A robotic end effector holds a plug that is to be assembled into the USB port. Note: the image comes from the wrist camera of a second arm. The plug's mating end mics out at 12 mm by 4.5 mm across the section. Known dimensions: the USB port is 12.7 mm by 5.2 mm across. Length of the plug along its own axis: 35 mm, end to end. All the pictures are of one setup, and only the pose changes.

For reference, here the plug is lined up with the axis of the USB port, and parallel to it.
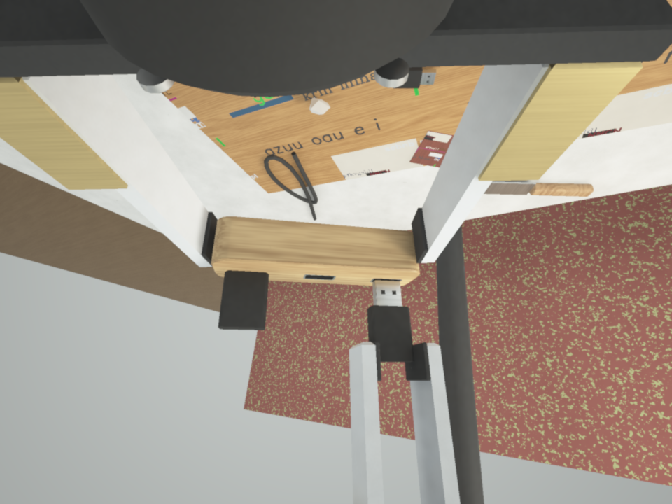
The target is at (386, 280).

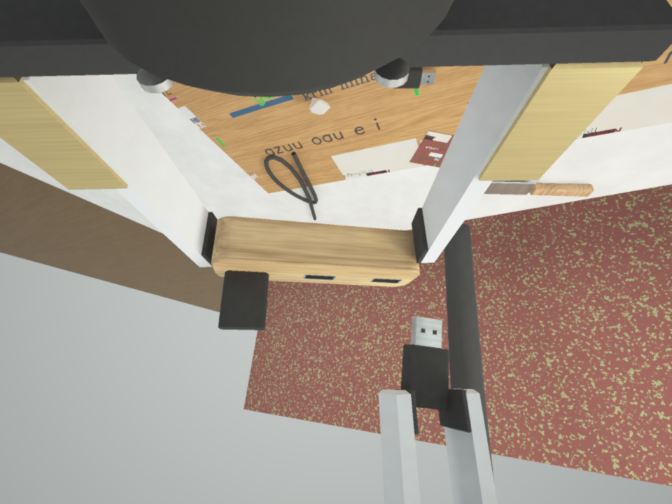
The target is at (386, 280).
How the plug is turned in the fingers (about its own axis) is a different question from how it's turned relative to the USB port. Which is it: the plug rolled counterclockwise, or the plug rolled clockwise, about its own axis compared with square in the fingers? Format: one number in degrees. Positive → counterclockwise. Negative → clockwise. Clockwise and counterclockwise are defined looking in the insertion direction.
0
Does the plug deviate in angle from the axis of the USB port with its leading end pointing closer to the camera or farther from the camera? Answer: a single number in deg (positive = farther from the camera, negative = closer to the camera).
-3
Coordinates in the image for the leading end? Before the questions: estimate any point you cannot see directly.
(426, 318)
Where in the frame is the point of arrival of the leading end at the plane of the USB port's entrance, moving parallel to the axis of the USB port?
(422, 278)
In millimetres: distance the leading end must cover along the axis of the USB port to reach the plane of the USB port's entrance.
18 mm

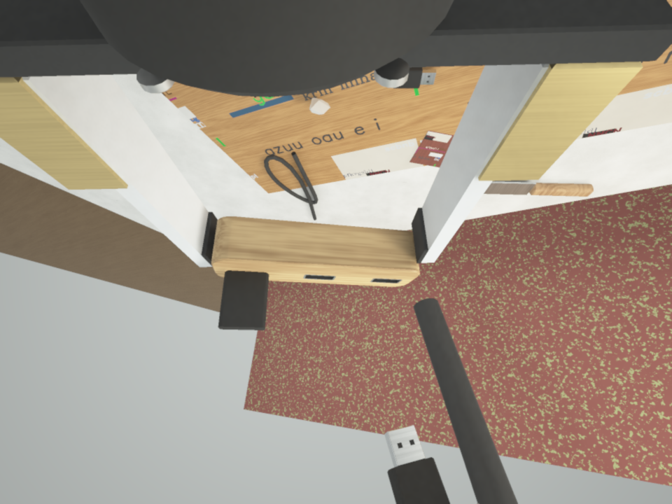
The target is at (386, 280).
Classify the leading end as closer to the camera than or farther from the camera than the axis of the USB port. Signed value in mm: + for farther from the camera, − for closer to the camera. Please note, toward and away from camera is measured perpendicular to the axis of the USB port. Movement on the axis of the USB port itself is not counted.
6
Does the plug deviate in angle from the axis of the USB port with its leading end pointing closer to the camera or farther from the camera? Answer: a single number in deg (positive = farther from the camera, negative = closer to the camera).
14
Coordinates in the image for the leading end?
(399, 429)
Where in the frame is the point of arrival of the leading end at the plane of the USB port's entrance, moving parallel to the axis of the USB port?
(388, 284)
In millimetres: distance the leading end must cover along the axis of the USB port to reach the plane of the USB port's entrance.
61 mm

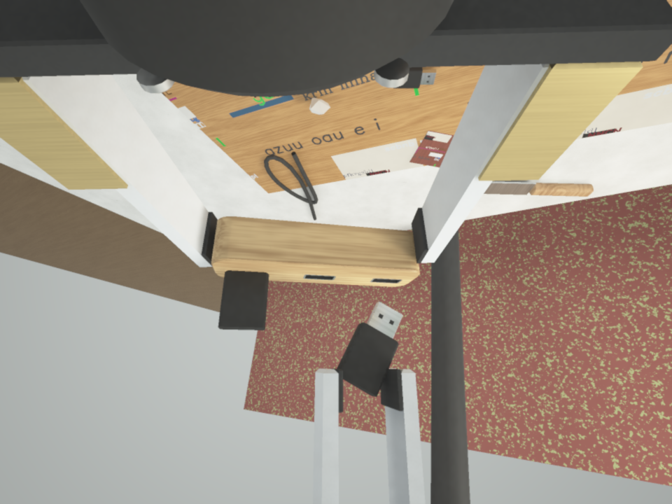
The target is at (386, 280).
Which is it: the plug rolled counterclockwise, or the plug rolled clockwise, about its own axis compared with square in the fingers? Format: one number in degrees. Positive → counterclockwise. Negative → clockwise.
0
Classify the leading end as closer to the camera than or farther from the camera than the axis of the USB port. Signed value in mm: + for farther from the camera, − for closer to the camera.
-2
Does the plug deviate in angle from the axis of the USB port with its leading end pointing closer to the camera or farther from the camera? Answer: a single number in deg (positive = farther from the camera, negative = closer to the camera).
11
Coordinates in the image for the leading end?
(389, 309)
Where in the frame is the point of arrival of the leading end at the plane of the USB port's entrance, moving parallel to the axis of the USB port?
(387, 279)
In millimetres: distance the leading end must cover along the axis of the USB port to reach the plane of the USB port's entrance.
14 mm

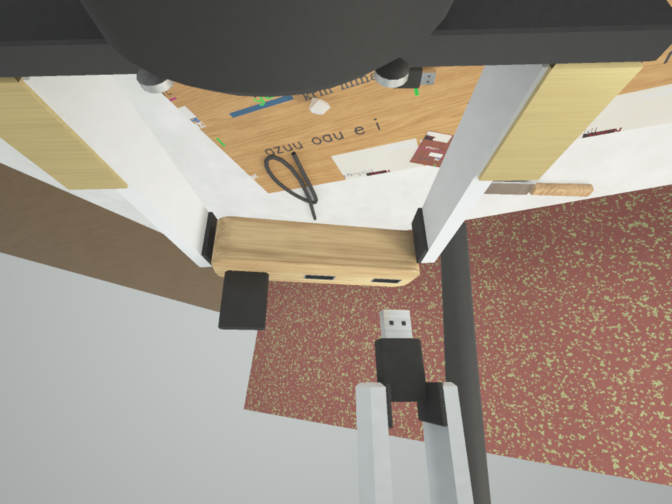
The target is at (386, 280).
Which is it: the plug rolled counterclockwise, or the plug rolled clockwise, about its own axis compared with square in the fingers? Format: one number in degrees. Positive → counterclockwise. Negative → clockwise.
0
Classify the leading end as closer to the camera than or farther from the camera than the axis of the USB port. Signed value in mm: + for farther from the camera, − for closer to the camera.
-6
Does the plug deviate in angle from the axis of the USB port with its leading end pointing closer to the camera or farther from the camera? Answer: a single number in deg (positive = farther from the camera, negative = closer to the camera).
2
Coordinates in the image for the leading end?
(394, 310)
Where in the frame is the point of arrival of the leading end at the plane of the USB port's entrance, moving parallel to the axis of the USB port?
(391, 276)
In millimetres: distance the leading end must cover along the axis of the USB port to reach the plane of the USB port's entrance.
15 mm

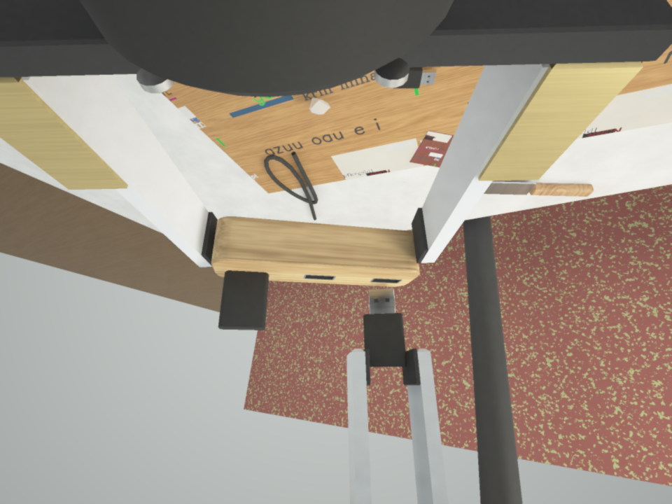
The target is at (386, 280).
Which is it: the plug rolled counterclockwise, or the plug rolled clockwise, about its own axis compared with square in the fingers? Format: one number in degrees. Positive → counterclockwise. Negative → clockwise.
13
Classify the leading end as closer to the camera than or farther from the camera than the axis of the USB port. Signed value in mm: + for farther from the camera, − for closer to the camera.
7
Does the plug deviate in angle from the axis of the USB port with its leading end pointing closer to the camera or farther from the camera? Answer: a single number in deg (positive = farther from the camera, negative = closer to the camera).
-2
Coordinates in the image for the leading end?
(381, 289)
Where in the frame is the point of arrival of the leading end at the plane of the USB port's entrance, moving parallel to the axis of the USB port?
(380, 285)
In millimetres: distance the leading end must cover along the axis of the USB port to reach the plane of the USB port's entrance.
2 mm

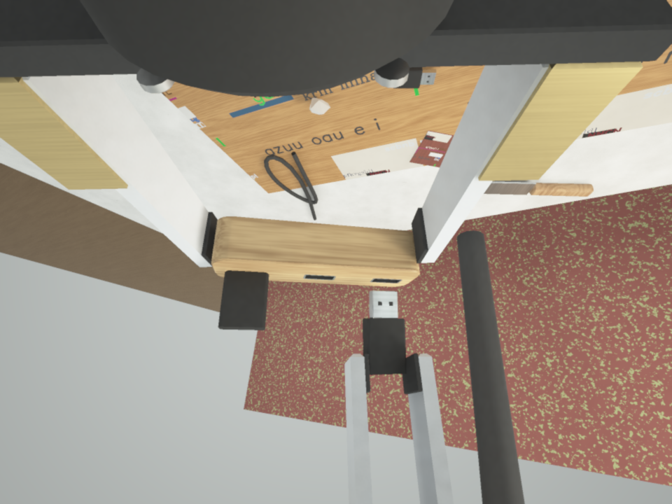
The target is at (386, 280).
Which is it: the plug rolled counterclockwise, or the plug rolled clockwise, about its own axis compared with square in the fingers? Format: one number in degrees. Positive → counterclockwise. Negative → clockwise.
-11
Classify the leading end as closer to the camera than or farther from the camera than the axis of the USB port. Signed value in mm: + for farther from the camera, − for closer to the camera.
-2
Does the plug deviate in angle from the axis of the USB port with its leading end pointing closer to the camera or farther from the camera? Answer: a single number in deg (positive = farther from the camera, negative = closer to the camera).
-10
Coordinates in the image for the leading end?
(383, 291)
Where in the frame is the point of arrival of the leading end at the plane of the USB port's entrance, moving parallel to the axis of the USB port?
(382, 280)
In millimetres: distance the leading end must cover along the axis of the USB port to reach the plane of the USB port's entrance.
5 mm
